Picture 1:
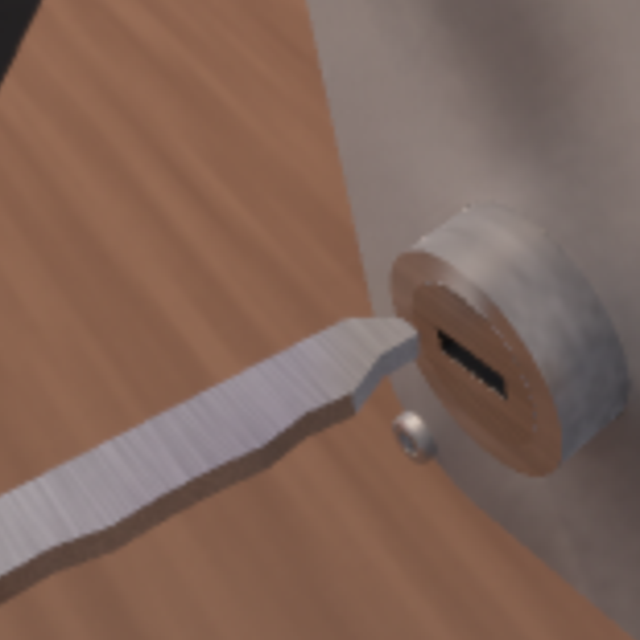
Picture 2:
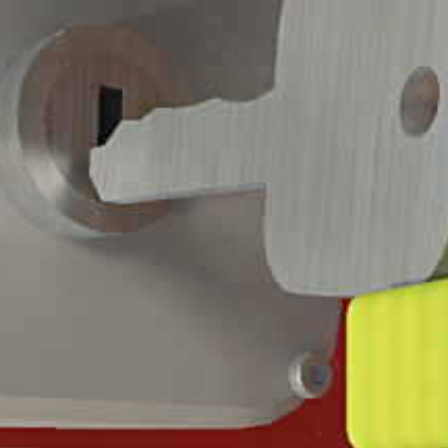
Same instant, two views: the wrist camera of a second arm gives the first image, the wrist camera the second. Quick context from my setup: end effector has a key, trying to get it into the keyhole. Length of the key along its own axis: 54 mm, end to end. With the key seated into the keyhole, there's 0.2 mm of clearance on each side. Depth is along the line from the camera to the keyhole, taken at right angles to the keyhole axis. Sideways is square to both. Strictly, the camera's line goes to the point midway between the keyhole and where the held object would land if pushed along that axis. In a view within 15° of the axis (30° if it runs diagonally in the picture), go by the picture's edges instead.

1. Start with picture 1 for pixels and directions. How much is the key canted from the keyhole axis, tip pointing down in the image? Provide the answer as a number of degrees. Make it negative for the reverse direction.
8

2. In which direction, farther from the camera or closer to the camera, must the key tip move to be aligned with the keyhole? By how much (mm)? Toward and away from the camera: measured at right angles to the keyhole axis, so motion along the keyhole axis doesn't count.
0.6 mm closer

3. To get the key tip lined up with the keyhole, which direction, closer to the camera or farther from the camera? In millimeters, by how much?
0.6 mm closer

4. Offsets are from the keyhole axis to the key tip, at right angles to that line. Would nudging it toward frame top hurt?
Yes
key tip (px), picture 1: (410, 336)
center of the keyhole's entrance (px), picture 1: (472, 363)
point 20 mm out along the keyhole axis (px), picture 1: (222, 560)
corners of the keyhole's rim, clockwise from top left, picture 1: (436, 326), (504, 377), (509, 402), (441, 350)
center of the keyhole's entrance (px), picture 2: (109, 129)
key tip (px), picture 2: (101, 162)
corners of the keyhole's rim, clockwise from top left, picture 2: (98, 85), (122, 89), (120, 172), (96, 169)
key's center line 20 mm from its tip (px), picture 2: (208, 144)
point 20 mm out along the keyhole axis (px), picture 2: (244, 89)
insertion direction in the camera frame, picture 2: [-0.57, -0.05, 0.82]
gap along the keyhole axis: 2.3 mm
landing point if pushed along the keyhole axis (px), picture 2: (87, 166)
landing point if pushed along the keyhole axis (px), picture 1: (436, 317)

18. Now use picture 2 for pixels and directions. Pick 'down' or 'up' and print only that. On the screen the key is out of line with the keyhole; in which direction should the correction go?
up
